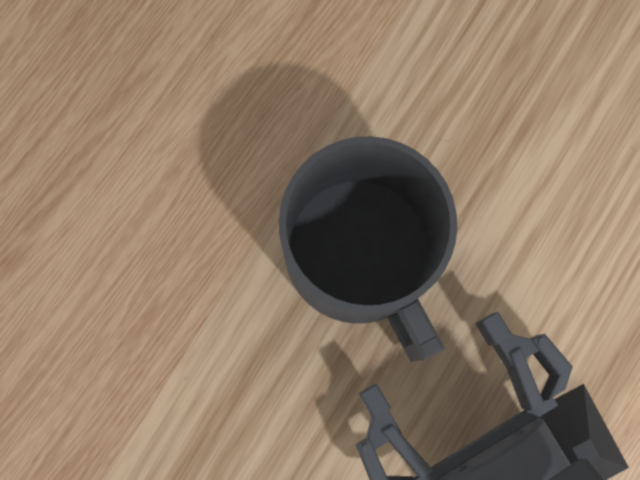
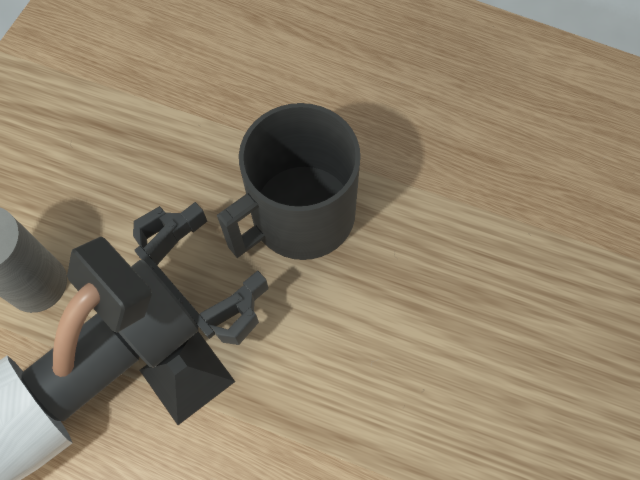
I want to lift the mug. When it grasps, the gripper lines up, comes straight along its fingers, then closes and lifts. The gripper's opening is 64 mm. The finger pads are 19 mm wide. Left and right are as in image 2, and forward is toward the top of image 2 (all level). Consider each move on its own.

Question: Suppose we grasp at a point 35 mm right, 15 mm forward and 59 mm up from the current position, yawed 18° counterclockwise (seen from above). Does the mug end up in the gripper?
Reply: No.

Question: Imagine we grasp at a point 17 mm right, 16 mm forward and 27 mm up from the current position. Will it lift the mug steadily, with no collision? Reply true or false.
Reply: true

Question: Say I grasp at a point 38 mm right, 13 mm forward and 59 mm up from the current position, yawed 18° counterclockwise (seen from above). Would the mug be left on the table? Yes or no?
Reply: Yes

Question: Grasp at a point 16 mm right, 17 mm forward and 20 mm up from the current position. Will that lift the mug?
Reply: Yes.
